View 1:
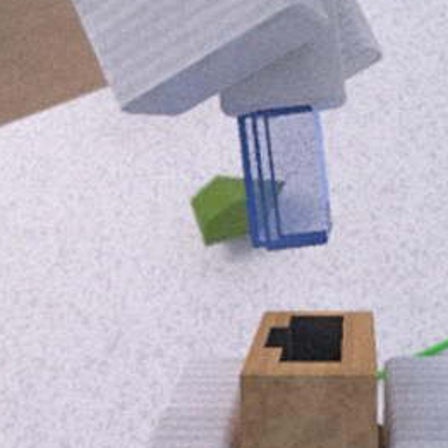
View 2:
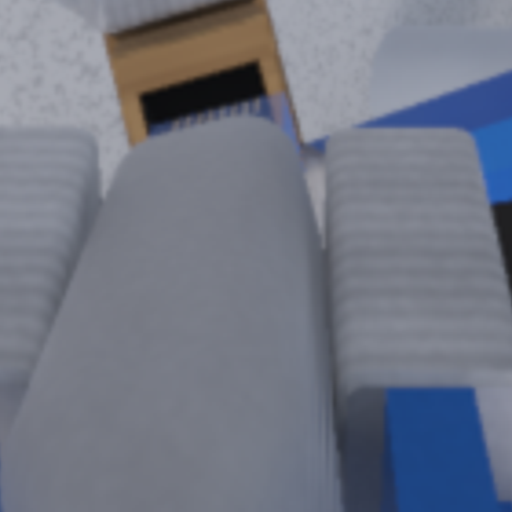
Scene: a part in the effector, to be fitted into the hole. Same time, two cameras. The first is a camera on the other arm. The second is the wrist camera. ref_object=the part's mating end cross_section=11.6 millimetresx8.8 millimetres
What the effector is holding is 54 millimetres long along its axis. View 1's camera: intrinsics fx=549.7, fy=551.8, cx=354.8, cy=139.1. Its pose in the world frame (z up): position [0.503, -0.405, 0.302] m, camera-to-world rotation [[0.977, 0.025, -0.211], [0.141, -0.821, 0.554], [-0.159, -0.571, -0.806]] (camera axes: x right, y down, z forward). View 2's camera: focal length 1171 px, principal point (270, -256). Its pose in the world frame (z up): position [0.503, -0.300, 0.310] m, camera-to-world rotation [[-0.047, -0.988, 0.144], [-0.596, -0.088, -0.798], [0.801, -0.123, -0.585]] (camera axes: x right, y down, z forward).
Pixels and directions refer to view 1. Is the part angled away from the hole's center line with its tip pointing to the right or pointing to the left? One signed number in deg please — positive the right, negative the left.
6.2
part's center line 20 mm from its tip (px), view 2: (213, 247)
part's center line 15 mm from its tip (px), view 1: (287, 111)
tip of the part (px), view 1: (302, 239)
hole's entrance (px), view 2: (207, 112)
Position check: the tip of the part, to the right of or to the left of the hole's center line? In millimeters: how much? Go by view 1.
1.2 mm left
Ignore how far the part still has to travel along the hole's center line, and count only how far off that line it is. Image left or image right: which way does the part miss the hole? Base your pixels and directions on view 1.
Image left
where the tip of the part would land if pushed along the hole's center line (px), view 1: (304, 341)
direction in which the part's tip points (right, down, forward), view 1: [0.12, 0.99, -0.01]
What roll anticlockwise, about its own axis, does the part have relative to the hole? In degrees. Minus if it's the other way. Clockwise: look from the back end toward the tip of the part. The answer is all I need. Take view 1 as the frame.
0.3
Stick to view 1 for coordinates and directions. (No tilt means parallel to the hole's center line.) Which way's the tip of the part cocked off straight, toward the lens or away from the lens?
Toward
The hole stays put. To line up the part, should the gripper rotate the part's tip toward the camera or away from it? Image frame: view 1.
Rotate the tip 8.3° away from the camera.
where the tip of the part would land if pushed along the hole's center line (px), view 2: (221, 121)
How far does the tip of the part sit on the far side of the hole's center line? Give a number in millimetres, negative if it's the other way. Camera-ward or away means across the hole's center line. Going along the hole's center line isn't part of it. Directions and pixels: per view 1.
-1.0
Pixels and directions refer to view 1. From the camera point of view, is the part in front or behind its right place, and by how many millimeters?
In front, 1.0 mm
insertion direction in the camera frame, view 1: [0.00, 0.99, 0.12]
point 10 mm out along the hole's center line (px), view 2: (211, 131)
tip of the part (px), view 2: (228, 146)
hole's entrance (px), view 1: (314, 336)
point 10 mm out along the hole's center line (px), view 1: (313, 256)
